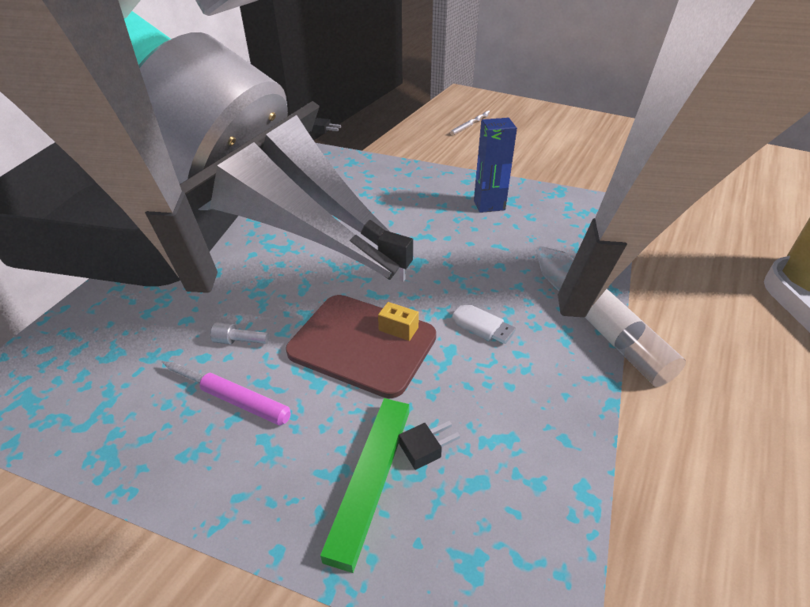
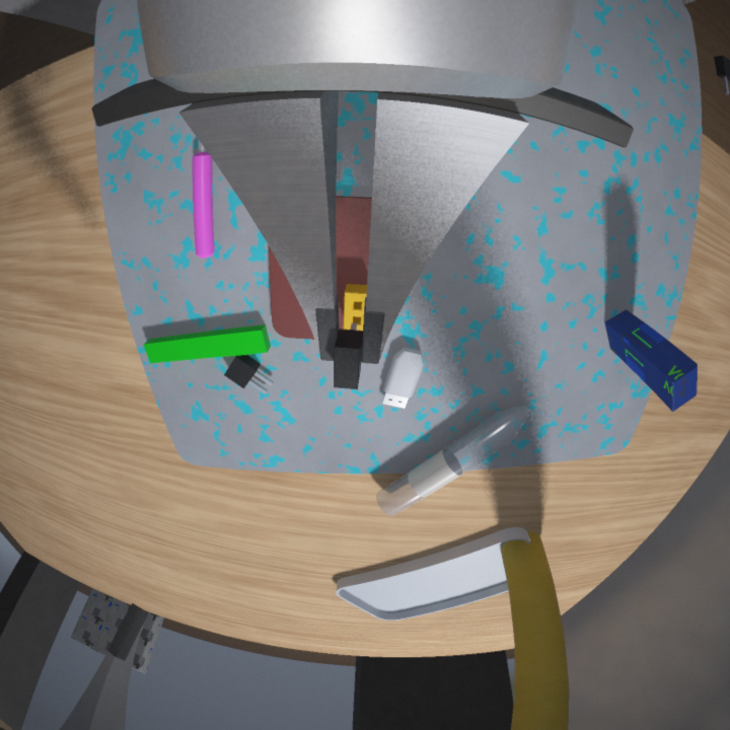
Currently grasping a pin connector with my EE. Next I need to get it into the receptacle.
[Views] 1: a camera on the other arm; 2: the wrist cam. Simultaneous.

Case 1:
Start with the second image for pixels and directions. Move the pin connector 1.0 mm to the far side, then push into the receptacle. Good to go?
No. Tilt the pin connector's rear end 2° right, pivoting on its tip. Then make that move, and push it straight in.
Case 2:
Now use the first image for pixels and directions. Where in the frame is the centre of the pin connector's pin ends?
(396,277)
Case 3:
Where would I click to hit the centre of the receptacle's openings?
(398,312)
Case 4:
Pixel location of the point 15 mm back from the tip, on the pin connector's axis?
(395,257)
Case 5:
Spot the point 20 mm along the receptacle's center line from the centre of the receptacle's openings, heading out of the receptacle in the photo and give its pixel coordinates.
(397,287)
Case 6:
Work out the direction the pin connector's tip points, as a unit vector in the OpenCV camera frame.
[0.00, 0.72, 0.70]
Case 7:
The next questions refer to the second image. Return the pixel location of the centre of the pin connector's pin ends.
(353,334)
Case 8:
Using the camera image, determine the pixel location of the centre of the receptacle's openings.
(357,313)
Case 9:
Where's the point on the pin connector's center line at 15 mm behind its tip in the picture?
(350,351)
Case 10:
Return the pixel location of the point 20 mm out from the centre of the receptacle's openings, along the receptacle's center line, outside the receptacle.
(354,329)
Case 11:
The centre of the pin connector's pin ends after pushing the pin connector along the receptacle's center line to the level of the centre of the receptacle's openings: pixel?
(357,311)
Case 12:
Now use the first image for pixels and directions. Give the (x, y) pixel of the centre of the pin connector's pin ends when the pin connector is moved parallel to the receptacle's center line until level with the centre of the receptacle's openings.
(396,312)
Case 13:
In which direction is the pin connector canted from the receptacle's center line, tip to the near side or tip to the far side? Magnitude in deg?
2° to the far side
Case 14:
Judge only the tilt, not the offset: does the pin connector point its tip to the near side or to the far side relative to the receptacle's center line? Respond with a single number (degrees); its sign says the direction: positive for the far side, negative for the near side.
2
